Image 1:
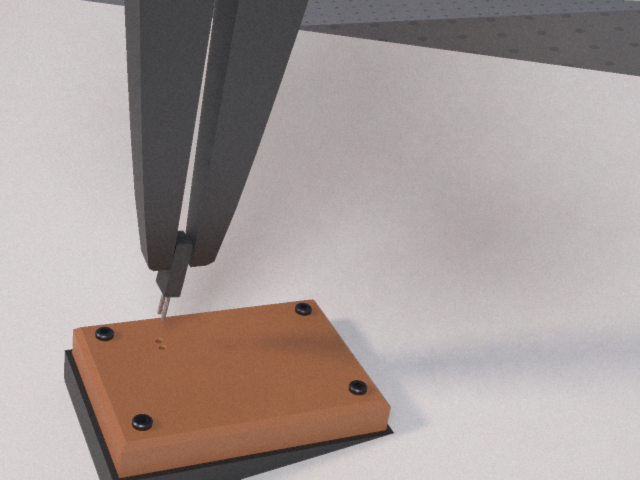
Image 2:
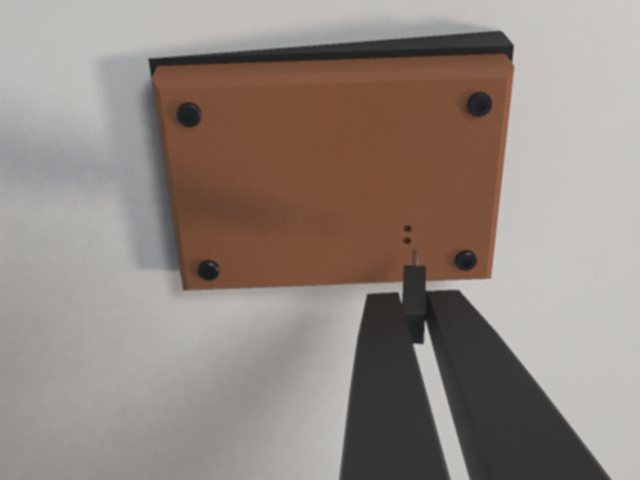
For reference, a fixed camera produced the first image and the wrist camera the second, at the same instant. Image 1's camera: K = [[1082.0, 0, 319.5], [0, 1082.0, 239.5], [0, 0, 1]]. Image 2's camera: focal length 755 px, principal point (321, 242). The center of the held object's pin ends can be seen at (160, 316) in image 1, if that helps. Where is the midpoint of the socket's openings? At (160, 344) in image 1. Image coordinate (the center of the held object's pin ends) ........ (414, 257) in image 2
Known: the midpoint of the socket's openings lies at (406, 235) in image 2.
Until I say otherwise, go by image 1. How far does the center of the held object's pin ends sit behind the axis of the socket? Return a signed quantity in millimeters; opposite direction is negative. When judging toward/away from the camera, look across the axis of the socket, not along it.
-0.1
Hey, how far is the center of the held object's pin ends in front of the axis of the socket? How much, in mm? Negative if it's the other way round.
0.1
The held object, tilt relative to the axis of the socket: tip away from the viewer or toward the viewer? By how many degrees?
3° toward
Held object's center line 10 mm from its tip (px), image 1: (170, 276)
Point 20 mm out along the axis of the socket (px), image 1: (167, 265)
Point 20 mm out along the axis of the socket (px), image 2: (423, 301)
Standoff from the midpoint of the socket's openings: 7.2 mm
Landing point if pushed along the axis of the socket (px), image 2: (409, 235)
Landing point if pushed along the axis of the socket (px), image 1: (158, 344)
